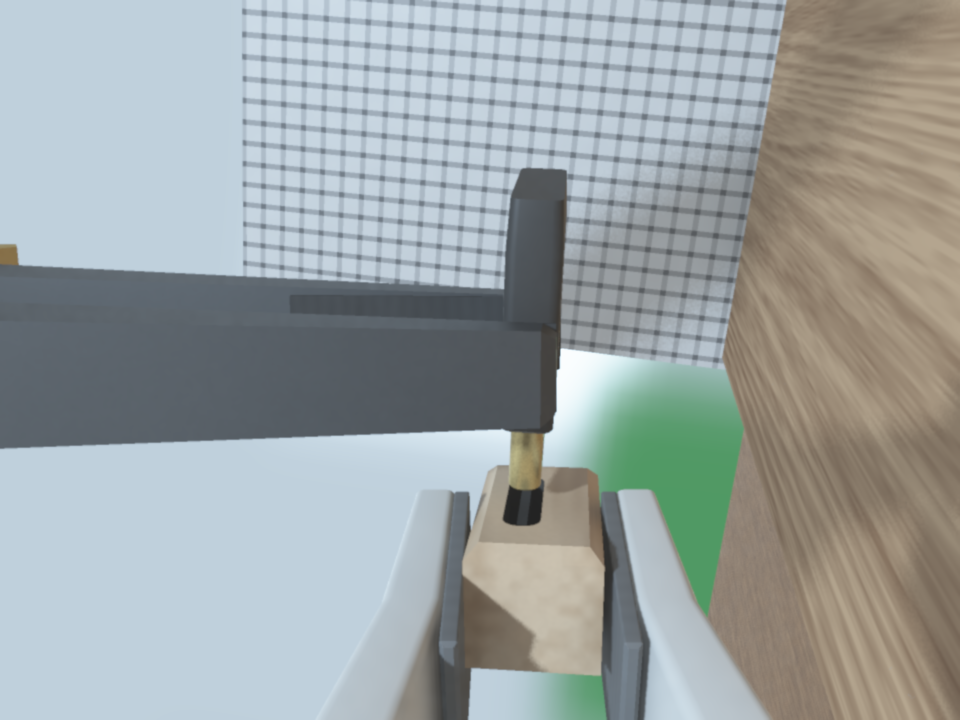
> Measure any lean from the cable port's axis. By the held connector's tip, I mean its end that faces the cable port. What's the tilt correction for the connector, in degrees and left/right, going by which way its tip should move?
2° right
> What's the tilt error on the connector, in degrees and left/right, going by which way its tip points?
2° left
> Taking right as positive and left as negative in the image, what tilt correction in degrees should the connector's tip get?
2°
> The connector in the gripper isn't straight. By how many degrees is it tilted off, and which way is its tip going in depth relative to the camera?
9°, tip away from the camera
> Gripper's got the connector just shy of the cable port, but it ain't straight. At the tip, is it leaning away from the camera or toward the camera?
Away
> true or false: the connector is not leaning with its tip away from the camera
false
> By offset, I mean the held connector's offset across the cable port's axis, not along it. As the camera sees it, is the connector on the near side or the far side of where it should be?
the far side
